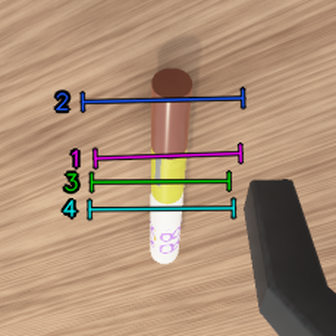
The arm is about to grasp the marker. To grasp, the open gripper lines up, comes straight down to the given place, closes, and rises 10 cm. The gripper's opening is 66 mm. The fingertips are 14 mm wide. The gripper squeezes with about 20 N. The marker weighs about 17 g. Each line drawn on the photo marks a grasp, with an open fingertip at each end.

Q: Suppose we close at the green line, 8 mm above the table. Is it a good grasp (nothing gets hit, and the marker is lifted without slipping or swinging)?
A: Yes.
